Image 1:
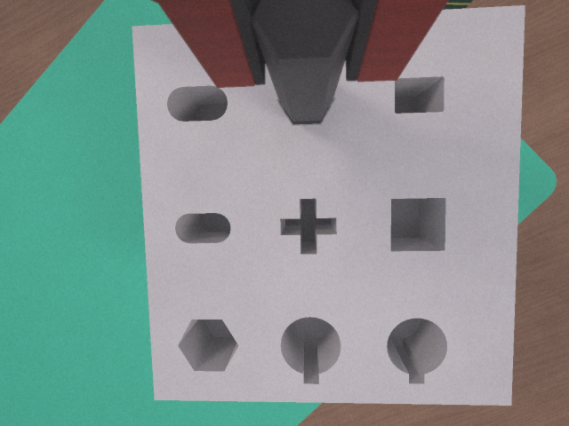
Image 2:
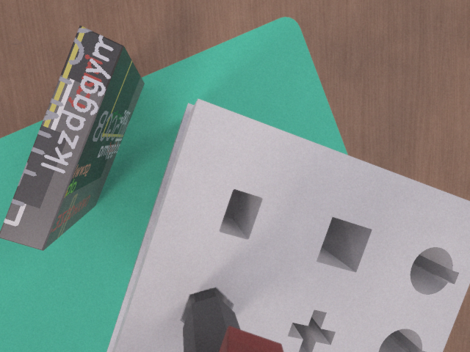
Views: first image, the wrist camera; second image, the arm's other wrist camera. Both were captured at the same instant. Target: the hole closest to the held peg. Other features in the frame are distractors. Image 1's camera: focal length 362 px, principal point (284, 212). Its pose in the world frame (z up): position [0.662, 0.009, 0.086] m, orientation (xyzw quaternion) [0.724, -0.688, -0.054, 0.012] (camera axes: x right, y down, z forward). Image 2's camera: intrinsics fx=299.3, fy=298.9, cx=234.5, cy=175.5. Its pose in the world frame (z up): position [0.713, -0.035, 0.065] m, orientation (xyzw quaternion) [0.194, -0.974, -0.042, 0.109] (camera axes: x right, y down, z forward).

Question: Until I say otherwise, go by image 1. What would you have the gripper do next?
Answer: It's lined up and straight, so guide it straight in.
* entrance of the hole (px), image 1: (306, 99)
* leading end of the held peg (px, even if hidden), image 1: (305, 96)
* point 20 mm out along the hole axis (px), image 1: (305, 80)
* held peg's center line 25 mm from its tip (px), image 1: (305, 69)
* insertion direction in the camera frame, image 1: [0.06, -0.09, 0.99]
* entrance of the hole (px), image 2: (207, 312)
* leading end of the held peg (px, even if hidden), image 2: (208, 319)
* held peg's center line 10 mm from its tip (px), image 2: (213, 341)
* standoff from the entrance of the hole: 3.7 mm
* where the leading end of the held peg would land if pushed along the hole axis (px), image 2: (207, 312)
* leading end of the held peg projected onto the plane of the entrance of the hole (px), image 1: (306, 99)
